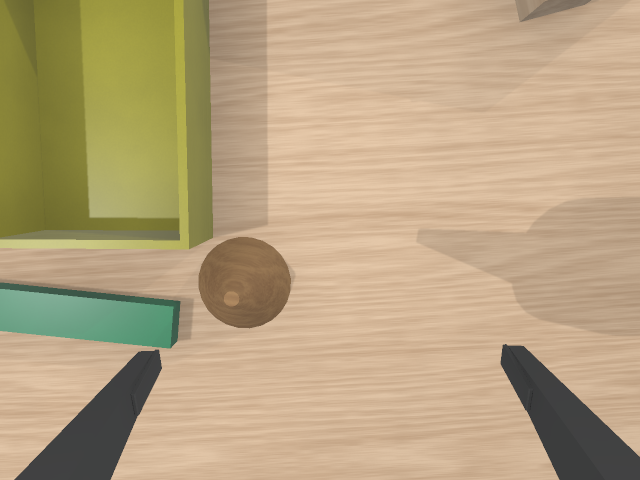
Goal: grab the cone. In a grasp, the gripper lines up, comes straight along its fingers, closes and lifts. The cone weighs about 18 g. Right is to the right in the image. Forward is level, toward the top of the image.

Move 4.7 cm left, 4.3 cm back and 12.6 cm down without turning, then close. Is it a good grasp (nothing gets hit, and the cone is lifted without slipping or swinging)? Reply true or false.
false

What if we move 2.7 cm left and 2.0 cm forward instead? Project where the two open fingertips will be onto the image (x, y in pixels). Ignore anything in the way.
(55, 285) and (399, 279)

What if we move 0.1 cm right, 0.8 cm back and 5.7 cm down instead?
(212, 328) and (453, 324)
